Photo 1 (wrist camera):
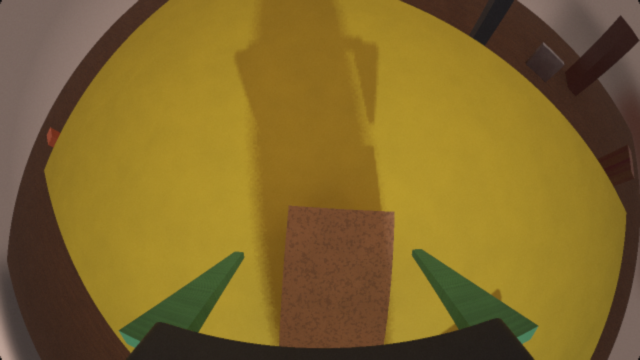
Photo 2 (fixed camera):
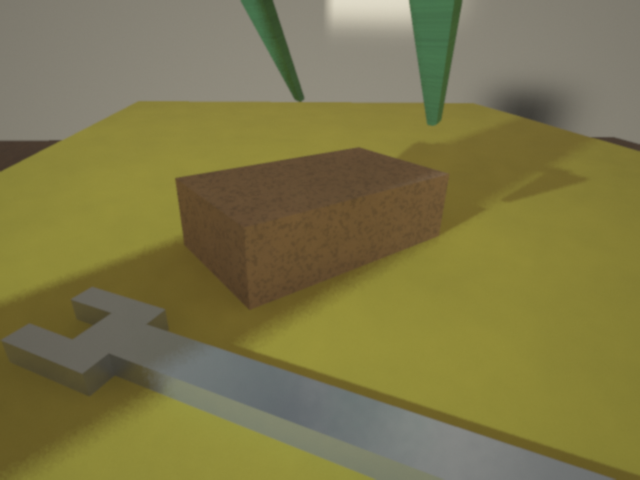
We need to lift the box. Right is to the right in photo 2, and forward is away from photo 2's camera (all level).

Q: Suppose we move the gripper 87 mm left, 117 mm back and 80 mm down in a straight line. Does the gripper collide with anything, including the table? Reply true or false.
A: true
